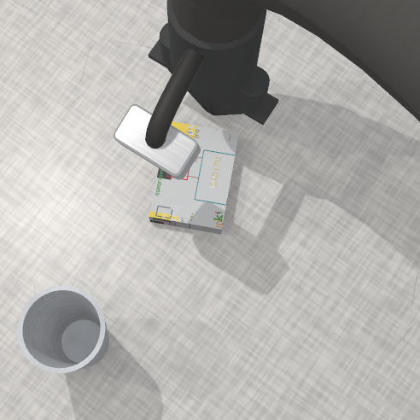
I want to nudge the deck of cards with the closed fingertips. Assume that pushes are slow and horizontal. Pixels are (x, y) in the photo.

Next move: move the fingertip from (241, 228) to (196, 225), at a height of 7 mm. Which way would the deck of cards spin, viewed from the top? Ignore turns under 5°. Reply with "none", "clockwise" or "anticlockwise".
clockwise

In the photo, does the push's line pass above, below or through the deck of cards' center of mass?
Below it
